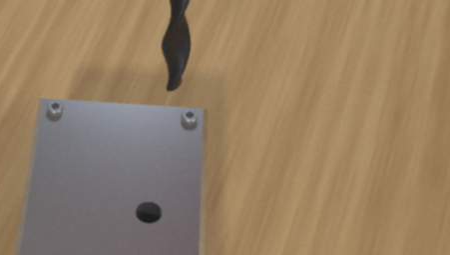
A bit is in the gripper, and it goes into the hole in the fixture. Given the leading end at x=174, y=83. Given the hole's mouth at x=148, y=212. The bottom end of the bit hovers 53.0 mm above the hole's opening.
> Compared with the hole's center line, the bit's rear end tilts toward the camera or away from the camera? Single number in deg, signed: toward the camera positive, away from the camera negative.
-12
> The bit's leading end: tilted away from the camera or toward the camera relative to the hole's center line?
toward
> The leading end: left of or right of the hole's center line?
right
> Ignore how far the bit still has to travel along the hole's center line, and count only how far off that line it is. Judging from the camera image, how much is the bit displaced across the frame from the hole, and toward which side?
3 mm toward the right
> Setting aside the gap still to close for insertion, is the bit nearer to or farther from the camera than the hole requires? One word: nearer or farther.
nearer
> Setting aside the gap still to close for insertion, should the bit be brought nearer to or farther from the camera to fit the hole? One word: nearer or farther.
farther
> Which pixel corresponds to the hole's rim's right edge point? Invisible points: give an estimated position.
x=162, y=213
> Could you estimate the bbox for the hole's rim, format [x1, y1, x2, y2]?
[135, 201, 162, 223]
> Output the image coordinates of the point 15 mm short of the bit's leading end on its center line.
x=176, y=25
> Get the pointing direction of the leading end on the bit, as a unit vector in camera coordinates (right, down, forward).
[0.07, 0.72, 0.69]
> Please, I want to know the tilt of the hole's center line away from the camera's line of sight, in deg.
36°
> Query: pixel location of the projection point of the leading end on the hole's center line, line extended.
x=163, y=75
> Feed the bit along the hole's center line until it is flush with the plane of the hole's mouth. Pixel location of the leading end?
x=157, y=220
